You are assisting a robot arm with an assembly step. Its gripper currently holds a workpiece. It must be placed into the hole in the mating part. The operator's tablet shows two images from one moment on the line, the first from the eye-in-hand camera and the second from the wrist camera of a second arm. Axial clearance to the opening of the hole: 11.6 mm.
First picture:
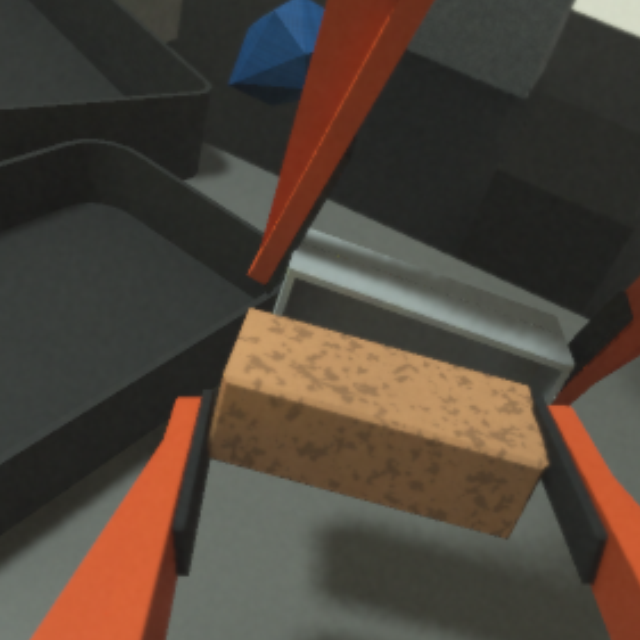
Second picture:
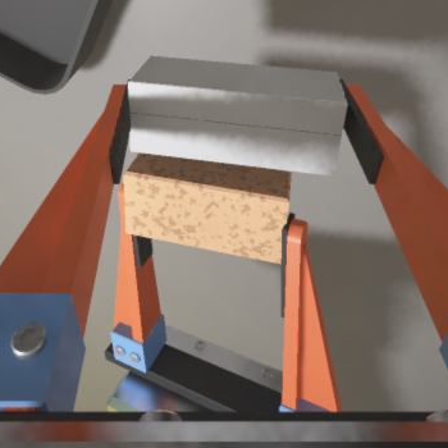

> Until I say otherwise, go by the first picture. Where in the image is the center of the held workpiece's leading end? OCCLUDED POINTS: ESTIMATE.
(376, 382)
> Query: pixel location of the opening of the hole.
(411, 365)
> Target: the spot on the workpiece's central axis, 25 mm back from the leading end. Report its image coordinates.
(372, 457)
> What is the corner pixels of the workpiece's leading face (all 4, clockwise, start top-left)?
(253, 310), (521, 386), (491, 449), (237, 378)
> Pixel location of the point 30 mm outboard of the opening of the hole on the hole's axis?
(412, 448)
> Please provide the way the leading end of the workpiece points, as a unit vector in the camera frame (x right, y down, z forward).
[0.10, -0.52, 0.85]
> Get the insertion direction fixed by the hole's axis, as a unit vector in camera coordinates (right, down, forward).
[0.10, -0.52, 0.85]
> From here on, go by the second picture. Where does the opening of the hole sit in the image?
(232, 144)
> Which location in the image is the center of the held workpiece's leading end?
(208, 171)
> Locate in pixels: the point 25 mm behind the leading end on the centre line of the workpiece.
(205, 229)
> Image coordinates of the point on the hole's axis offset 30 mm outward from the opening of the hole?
(227, 217)
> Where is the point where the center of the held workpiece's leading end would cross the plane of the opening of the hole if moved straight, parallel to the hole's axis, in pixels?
(210, 141)
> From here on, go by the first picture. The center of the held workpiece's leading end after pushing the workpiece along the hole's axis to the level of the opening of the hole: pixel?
(378, 354)
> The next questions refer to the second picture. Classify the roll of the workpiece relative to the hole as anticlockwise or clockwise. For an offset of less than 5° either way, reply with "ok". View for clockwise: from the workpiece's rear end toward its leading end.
ok
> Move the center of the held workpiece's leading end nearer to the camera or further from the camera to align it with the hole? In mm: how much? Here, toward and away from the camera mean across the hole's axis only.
Nearer, 0.6 mm
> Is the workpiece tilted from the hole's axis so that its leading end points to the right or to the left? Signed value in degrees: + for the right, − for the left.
0.0
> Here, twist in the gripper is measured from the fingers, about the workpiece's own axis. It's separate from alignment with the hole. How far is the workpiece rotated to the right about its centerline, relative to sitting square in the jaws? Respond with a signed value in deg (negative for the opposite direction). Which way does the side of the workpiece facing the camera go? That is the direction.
13.2
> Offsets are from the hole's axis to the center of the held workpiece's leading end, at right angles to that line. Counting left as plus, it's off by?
7.4 mm
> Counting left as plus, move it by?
-7.4 mm
